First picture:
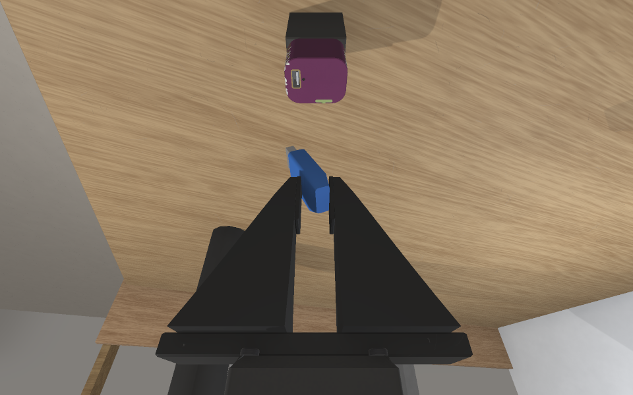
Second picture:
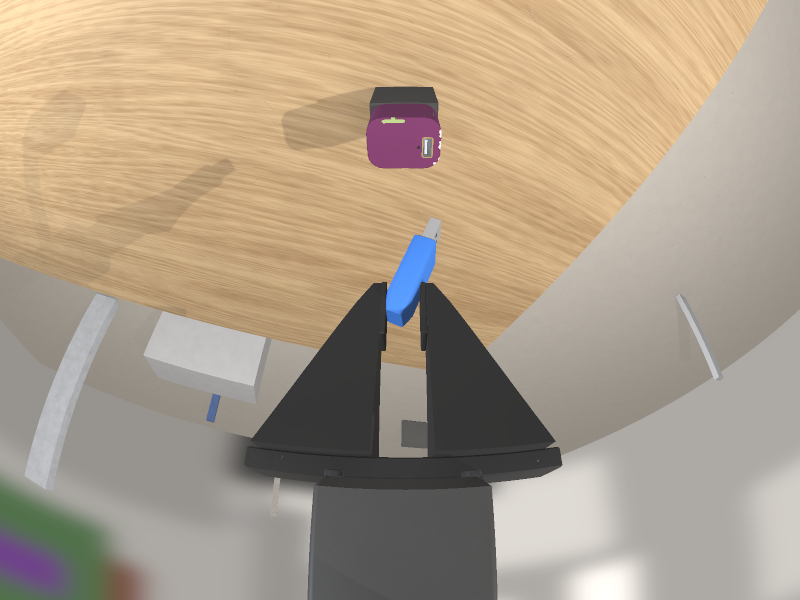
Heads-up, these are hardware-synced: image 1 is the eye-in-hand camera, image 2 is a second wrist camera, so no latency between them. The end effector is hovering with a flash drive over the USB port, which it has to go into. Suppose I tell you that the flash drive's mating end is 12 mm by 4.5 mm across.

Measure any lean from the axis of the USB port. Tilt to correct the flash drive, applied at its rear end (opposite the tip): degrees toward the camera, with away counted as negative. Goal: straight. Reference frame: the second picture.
13°

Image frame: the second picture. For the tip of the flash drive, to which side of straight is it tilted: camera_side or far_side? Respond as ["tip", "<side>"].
["tip", "camera_side"]

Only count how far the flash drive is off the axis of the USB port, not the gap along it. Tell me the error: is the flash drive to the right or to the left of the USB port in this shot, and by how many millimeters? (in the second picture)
To the left, 1.0 millimeters

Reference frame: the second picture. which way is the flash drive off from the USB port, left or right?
left

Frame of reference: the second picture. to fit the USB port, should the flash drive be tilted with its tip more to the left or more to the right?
left

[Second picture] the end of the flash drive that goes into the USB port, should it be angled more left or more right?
left

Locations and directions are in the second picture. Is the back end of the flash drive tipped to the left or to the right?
left
